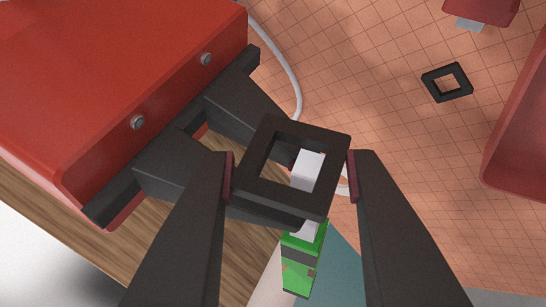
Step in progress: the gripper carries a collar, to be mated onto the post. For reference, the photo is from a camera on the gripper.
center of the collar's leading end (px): (292, 168)
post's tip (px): (311, 166)
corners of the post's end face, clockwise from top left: (301, 148), (332, 157), (322, 184), (290, 174)
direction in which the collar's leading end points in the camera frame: [0.05, 0.56, 0.83]
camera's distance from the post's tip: 10.4 cm
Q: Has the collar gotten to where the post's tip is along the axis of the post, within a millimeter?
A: yes
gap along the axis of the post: 0.3 mm
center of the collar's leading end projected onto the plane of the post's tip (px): (292, 169)
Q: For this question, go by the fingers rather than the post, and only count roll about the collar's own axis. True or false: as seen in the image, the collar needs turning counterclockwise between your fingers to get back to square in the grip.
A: True
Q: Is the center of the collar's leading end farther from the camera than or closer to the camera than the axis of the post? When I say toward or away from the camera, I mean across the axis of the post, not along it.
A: closer
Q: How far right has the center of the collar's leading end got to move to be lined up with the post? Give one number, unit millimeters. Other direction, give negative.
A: +5.6
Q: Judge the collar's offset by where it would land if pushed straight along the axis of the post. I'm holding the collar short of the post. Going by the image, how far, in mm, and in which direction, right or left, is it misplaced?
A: 5.6 mm, left
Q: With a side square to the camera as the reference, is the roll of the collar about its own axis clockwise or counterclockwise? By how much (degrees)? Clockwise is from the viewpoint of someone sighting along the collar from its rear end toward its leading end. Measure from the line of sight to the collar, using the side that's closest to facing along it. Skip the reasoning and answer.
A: 19° clockwise
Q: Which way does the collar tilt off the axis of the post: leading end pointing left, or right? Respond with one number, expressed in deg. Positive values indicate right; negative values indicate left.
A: +1
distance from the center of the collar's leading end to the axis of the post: 5.8 mm
